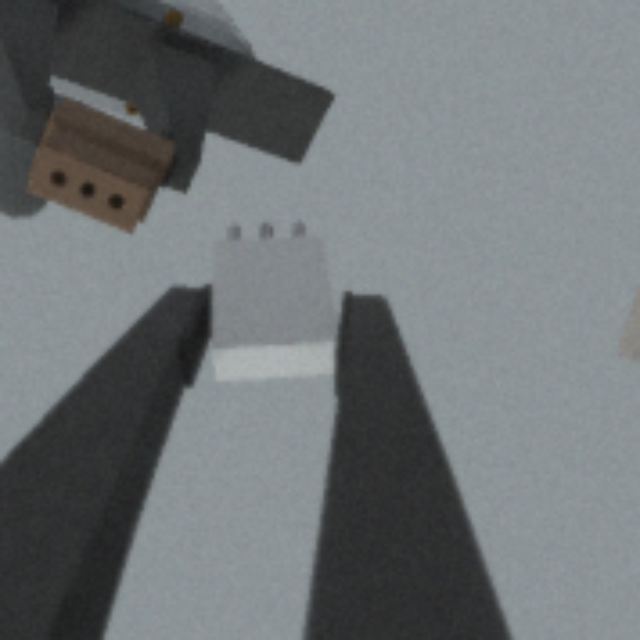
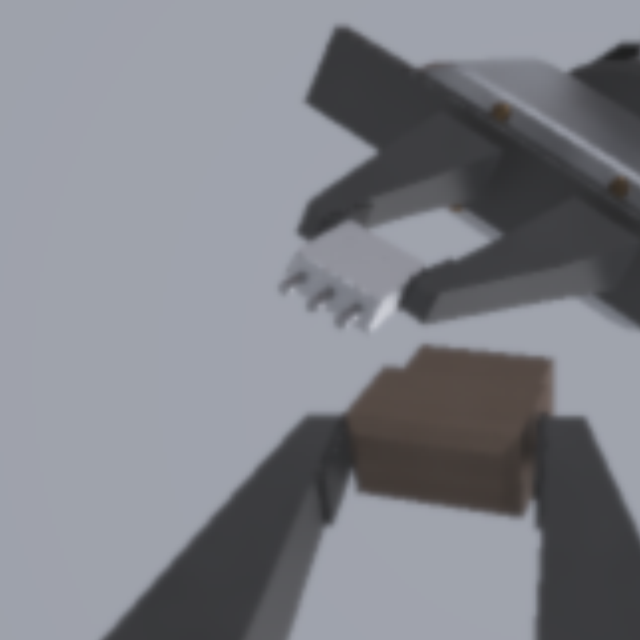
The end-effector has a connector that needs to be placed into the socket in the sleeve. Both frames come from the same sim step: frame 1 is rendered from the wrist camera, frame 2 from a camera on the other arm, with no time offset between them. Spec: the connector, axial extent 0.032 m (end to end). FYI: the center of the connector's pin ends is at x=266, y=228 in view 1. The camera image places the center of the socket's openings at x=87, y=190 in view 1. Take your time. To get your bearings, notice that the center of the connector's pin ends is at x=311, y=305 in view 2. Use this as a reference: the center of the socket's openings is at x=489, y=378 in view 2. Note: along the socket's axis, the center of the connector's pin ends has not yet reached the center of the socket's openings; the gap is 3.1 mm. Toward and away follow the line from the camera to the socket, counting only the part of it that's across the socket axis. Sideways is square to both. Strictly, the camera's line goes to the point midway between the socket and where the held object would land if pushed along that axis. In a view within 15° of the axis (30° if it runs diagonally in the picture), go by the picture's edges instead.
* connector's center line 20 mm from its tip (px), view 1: x=272, y=305
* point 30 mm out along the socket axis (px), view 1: x=49, y=272
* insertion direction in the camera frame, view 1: [-0.16, -0.42, 0.89]
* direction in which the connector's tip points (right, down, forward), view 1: [-0.17, -0.57, 0.81]
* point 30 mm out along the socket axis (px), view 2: x=543, y=292
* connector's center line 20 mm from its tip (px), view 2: x=358, y=272
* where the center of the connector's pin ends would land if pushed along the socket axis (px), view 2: x=301, y=314
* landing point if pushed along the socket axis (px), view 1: x=266, y=220
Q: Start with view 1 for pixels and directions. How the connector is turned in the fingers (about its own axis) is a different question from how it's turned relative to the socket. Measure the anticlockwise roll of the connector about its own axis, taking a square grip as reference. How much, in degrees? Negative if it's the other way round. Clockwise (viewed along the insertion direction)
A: -1
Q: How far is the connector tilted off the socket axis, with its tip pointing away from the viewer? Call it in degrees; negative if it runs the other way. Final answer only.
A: -9
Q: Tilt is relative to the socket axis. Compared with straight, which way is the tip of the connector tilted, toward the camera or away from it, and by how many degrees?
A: Toward the camera, 9°
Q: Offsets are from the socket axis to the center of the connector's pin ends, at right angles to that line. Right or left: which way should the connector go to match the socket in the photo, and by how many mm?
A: Left, 29.3 mm
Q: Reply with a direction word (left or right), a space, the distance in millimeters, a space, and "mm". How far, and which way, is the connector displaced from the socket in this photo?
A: right 29.3 mm
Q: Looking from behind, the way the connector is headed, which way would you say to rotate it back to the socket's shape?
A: Clockwise.
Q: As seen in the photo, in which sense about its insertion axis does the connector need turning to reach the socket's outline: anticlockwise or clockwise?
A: clockwise
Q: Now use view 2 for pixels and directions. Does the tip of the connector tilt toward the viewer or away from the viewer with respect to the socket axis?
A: toward
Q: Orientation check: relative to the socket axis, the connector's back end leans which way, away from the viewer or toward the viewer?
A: away
